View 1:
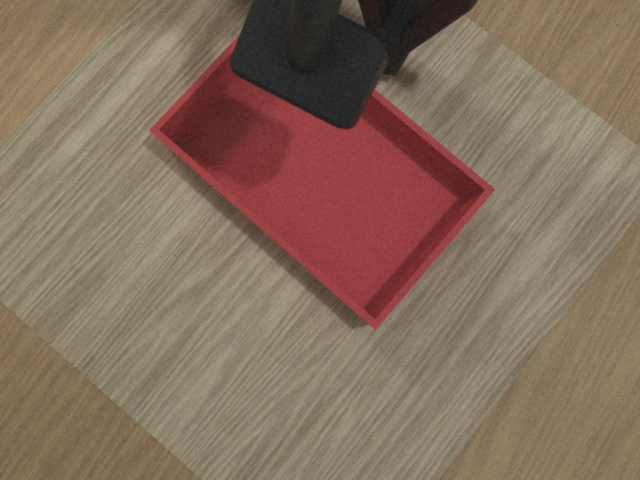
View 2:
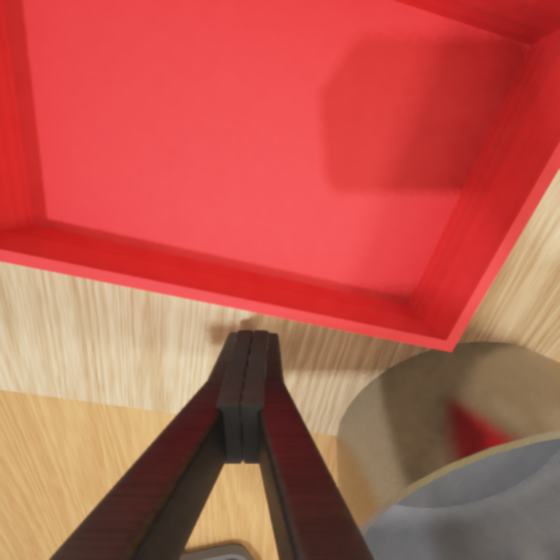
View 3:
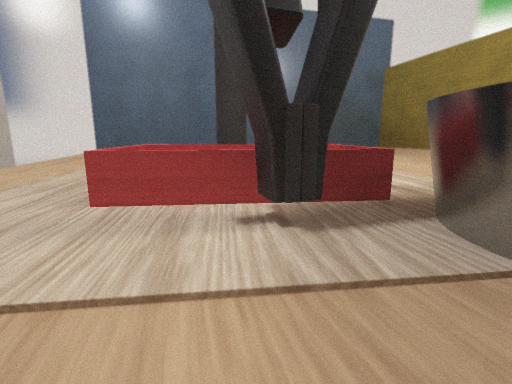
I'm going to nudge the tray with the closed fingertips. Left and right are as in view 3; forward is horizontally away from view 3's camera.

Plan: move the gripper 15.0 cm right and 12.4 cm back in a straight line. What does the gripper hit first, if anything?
The pan
